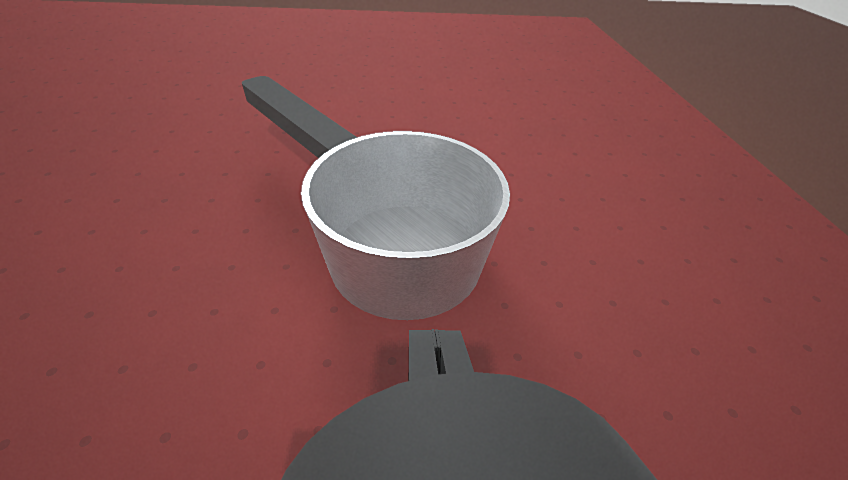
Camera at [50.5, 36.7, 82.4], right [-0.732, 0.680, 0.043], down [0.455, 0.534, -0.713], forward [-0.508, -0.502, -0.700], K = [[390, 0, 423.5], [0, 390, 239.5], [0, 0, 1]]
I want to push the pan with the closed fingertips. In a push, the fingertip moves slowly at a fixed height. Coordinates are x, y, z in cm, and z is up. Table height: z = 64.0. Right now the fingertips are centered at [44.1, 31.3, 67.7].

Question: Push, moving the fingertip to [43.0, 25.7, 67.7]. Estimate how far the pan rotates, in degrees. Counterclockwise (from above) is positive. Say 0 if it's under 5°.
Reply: -8

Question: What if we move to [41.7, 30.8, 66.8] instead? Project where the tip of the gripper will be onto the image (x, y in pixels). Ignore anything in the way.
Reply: [461, 322]

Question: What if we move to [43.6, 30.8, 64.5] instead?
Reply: [429, 372]

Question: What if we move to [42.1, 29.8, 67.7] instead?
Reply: [442, 303]
